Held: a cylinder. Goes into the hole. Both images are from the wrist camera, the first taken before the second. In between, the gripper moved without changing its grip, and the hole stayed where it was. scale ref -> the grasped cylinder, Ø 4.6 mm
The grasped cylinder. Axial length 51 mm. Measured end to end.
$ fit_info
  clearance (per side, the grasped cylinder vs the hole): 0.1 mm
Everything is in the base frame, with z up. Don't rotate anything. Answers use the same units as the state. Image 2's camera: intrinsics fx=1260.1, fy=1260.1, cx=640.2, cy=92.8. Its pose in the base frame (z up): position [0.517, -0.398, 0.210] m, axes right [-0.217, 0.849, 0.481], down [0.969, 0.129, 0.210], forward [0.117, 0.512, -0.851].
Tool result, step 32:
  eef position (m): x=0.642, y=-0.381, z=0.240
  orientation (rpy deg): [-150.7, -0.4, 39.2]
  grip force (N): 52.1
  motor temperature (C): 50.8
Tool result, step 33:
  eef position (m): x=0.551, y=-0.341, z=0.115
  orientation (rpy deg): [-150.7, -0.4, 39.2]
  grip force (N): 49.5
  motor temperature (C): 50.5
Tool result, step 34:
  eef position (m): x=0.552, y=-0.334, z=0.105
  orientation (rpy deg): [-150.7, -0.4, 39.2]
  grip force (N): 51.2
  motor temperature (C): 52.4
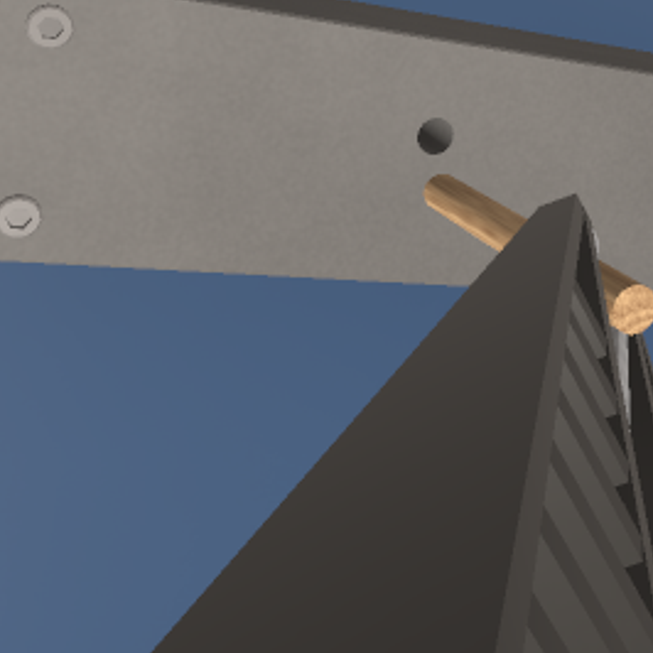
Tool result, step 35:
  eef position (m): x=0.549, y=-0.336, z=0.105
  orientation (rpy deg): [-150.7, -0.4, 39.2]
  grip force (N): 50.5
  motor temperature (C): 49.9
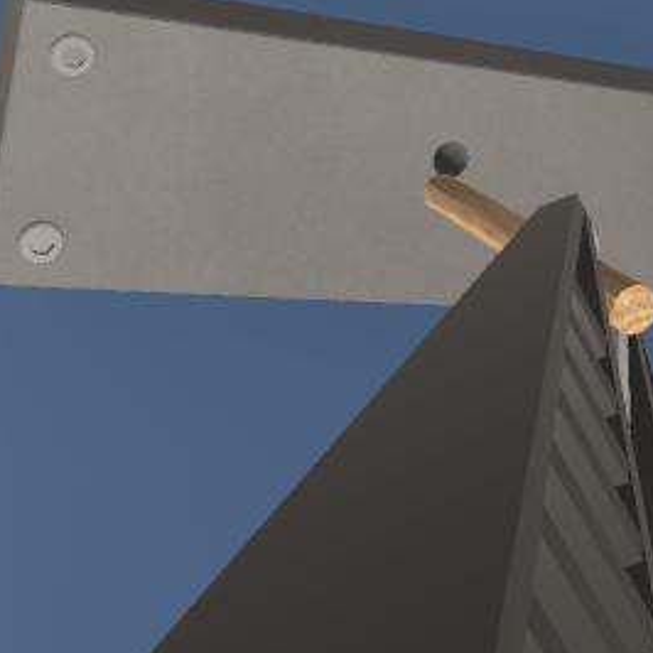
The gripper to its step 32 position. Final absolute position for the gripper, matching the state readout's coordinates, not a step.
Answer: x=0.642, y=-0.381, z=0.240
